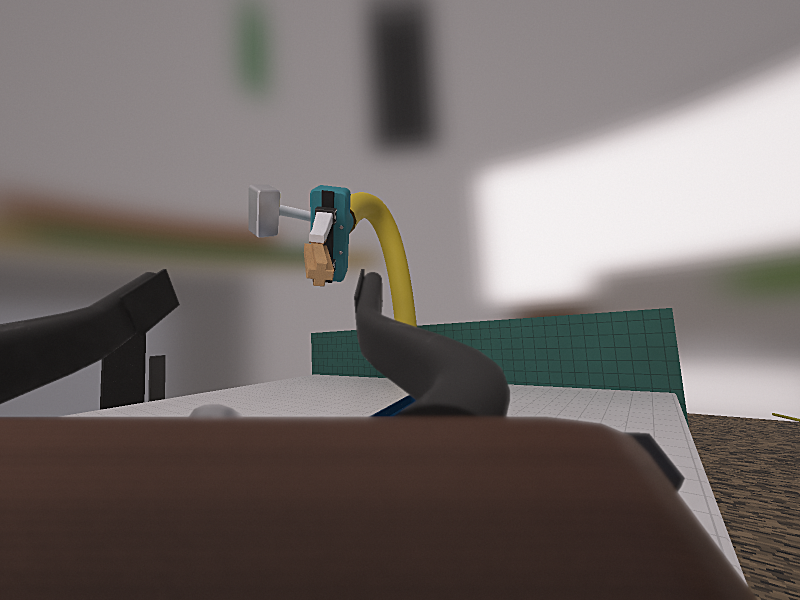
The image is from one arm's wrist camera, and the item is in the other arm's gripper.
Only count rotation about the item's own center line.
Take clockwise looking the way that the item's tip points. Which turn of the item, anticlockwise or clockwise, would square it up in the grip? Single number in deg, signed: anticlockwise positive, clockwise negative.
-6
